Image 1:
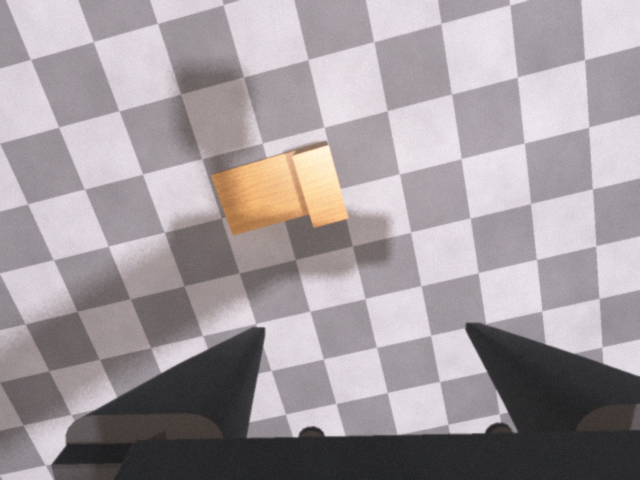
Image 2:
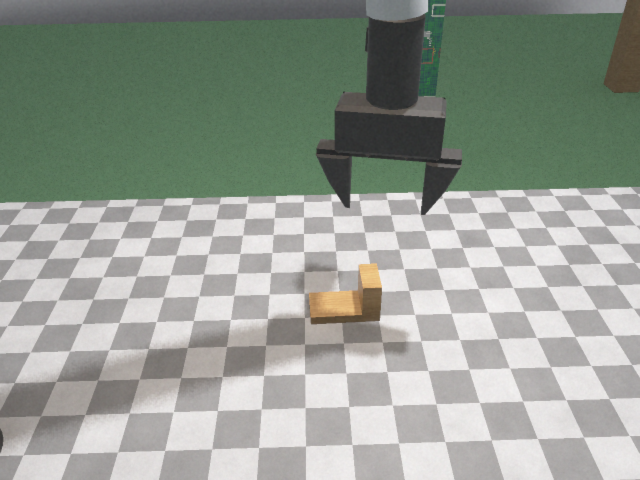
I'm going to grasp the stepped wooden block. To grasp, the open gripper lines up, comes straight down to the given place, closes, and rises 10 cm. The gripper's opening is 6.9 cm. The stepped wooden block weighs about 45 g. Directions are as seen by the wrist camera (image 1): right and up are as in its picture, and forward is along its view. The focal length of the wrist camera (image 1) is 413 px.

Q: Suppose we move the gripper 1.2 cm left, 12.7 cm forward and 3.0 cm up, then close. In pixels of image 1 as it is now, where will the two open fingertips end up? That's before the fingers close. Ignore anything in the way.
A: (272, 241) and (377, 239)

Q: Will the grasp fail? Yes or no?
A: Yes
